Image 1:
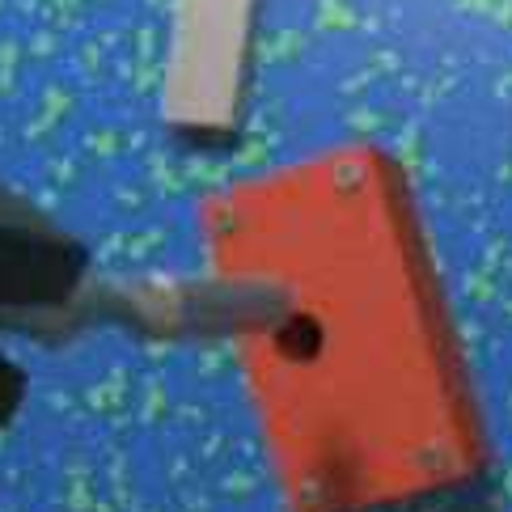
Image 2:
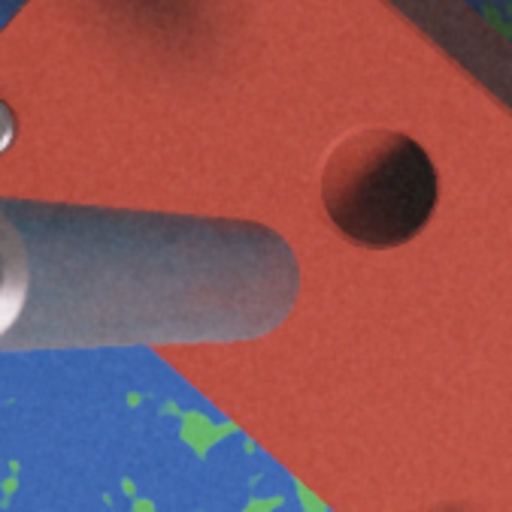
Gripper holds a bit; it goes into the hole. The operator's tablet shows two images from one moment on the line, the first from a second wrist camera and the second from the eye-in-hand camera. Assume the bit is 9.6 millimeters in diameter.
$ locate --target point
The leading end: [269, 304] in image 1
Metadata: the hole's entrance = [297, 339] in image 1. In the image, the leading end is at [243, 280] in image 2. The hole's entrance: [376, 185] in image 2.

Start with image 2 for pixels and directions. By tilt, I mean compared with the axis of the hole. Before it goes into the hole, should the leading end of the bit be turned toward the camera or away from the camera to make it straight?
toward

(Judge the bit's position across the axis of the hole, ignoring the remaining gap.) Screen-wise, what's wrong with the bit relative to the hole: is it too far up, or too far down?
It's too far down on the screen.

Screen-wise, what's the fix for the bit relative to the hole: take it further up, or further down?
Take it further up on the screen.
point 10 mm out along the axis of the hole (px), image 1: [281, 341]
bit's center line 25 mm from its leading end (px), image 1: [210, 306]
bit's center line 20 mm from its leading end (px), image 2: [132, 277]
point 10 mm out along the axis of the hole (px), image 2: [335, 182]
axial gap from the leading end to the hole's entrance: 29.3 mm
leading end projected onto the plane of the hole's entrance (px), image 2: [376, 277]
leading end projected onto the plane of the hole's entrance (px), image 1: [317, 303]

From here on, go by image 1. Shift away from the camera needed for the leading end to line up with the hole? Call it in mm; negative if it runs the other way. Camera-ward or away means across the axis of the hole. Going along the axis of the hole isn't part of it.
4.9

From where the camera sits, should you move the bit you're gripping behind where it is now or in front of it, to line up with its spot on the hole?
Behind
